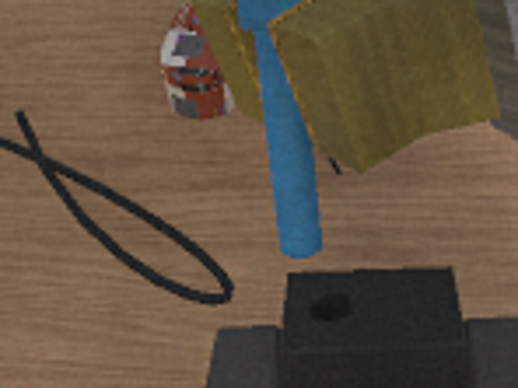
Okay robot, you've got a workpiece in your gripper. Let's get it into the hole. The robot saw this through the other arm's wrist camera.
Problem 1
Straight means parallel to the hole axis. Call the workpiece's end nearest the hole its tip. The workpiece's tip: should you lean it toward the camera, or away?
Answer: away
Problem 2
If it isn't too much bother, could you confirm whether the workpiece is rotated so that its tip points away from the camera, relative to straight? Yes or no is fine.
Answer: No
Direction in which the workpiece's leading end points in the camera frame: [0.06, 0.90, 0.44]
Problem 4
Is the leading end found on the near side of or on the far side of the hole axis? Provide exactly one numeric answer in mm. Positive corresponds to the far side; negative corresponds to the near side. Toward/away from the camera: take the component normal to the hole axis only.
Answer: -0.9
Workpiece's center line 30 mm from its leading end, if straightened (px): (288, 65)
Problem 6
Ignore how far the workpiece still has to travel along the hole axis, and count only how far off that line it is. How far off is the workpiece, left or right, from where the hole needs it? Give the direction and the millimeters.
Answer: 3.9 mm left
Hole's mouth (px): (330, 305)
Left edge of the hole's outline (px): (307, 307)
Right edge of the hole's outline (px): (354, 304)
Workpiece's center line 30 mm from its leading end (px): (281, 63)
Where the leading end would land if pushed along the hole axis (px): (307, 310)
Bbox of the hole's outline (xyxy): [307, 292, 353, 319]
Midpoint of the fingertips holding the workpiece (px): (271, 81)
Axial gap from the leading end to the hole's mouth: 11.2 mm
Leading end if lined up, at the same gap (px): (326, 246)
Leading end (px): (302, 250)
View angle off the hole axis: 56 degrees
